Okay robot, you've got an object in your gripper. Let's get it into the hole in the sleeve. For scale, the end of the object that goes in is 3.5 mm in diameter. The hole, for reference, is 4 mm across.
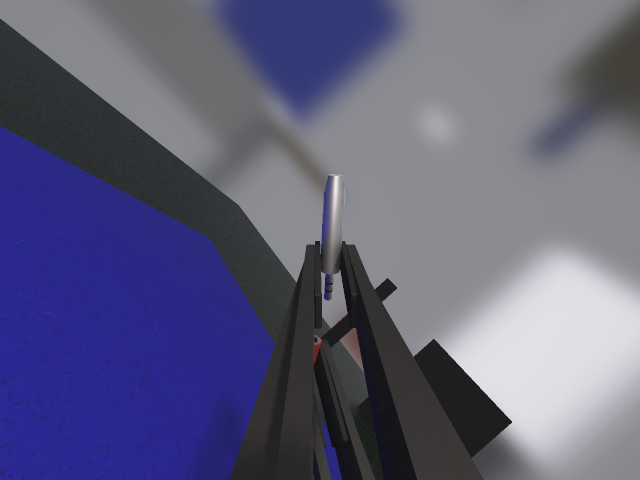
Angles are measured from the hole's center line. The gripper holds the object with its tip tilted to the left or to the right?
The tip is tilted to the right.

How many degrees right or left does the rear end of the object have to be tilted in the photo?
11° right.

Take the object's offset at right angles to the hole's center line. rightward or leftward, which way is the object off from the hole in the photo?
rightward

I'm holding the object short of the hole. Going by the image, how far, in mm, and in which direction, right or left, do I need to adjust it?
1 mm, left
